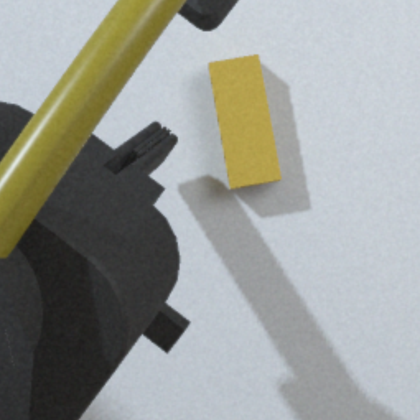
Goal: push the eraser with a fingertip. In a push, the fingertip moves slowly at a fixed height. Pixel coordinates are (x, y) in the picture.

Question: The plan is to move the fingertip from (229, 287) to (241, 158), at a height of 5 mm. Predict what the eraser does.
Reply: It slides along with almost no turn.
